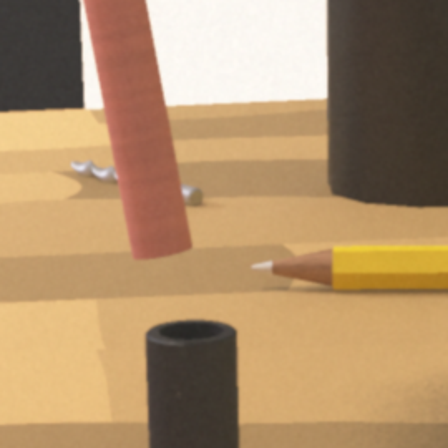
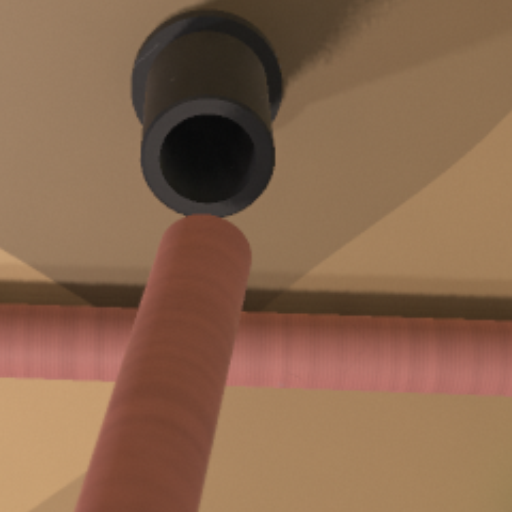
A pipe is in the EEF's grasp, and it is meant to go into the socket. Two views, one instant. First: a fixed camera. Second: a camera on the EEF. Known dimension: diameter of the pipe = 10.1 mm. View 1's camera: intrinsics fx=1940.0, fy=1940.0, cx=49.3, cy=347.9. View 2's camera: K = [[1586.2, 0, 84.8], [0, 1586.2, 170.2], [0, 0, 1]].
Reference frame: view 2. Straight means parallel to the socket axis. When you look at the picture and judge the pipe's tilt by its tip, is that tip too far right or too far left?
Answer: The tip is too far right.
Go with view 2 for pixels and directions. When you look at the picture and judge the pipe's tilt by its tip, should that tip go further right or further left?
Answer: The tip should go further left.
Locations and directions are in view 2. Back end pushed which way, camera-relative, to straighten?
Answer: Toward the camera.
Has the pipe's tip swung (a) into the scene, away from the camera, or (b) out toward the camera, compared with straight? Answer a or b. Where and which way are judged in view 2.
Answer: b
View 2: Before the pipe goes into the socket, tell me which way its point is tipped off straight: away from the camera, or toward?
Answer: Toward
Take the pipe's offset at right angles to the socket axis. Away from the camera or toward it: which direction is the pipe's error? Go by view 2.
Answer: Away from the camera.
